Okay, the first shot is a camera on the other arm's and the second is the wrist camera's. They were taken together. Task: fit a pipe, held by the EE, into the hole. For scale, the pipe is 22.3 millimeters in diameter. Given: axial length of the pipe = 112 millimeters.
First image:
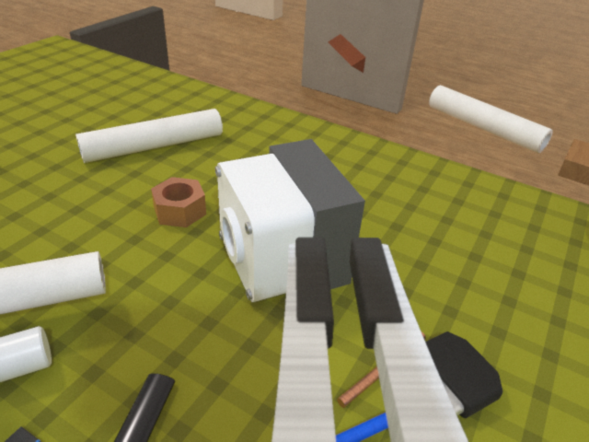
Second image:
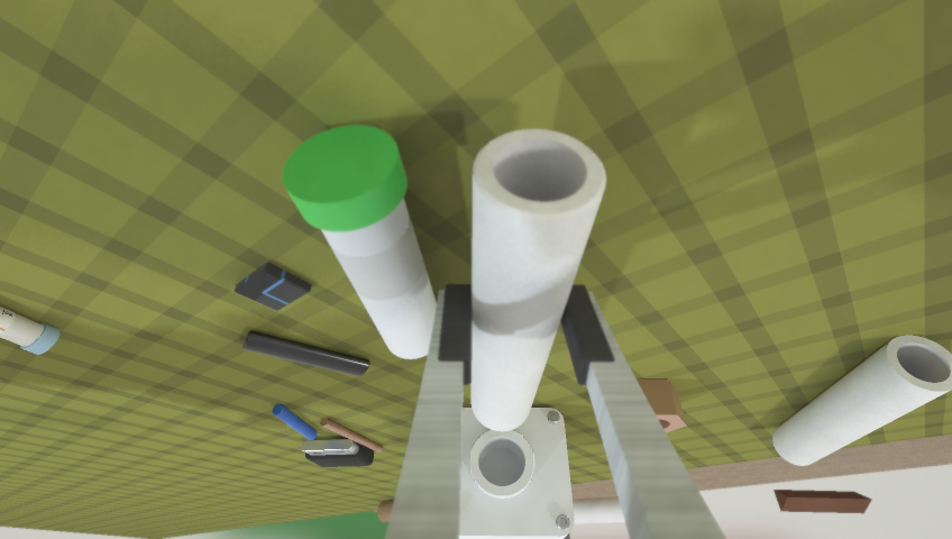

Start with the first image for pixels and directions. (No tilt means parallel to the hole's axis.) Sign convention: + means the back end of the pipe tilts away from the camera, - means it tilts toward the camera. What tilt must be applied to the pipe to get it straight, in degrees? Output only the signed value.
-2
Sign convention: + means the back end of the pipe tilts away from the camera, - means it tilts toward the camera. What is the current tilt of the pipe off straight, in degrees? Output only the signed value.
+2
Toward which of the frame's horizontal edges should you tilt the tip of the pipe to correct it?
Toward the top edge
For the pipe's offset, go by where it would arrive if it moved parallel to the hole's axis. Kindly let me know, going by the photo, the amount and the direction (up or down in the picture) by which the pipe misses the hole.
Down, 3.6 mm
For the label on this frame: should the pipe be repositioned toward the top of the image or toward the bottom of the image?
Top
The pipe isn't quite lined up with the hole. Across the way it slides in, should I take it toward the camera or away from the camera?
toward
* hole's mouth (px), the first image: [228, 236]
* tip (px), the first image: [101, 272]
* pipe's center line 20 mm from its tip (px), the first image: [60, 280]
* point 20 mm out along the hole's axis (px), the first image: [193, 244]
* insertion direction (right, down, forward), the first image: [0.92, -0.21, 0.33]
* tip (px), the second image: [500, 400]
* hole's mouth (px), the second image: [501, 460]
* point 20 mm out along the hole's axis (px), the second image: [501, 449]
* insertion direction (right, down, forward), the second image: [0.05, 0.59, 0.80]
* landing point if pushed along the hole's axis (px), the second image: [501, 450]
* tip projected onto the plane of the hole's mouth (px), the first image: [228, 243]
